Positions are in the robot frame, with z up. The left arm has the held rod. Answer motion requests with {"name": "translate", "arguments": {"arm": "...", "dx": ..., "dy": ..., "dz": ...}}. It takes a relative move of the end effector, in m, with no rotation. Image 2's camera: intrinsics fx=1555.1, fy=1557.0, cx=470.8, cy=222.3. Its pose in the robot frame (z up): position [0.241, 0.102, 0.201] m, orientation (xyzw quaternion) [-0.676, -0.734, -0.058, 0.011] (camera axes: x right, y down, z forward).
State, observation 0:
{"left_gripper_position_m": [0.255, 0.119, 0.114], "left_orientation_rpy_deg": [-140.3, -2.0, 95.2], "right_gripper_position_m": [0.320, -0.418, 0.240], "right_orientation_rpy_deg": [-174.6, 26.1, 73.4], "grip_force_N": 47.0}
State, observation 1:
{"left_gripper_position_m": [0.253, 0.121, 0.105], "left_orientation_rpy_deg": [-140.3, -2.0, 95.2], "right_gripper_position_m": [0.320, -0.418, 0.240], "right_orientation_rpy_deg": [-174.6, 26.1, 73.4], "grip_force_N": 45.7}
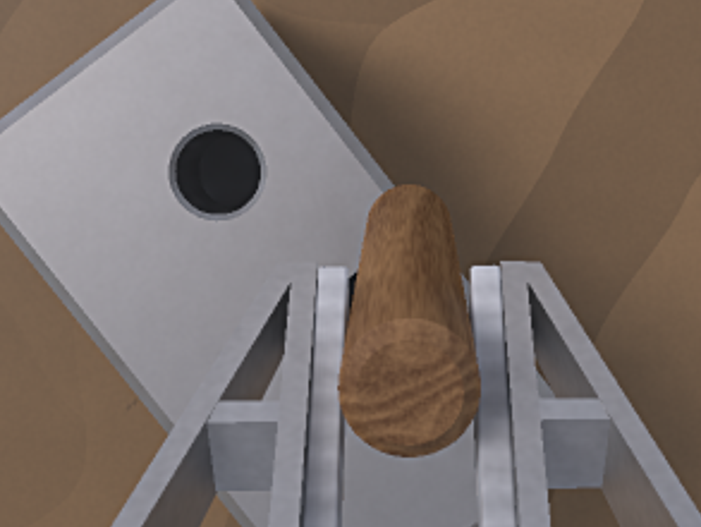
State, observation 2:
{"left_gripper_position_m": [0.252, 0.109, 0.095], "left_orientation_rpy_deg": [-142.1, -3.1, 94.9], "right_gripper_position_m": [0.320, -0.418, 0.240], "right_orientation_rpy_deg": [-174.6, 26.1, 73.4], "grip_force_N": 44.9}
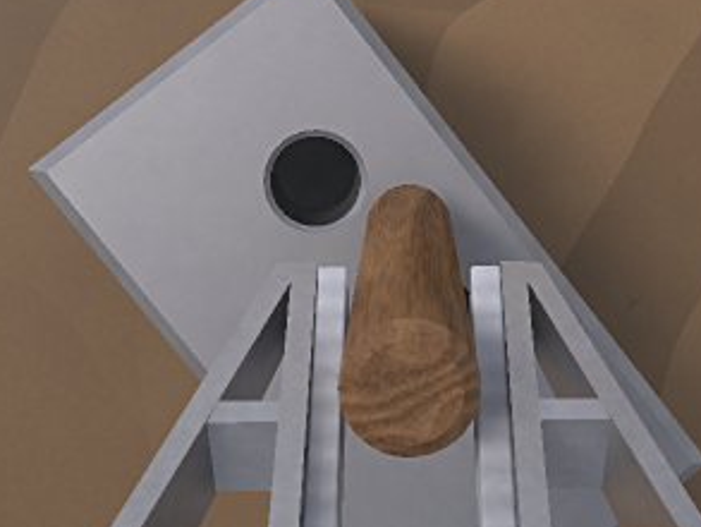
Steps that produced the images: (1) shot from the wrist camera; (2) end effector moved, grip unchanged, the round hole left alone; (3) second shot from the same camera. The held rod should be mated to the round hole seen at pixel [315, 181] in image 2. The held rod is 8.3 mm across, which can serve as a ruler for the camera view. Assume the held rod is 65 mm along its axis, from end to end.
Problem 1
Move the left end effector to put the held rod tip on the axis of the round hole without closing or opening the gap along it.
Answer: {"name": "translate", "arguments": {"arm": "left", "dx": -0.003, "dy": -0.009, "dz": 0.000}}
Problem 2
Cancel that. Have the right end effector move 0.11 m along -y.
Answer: {"name": "translate", "arguments": {"arm": "right", "dx": 0.000, "dy": -0.110, "dz": 0.000}}
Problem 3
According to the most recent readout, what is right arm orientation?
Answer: [-174.6, 26.1, 73.4]
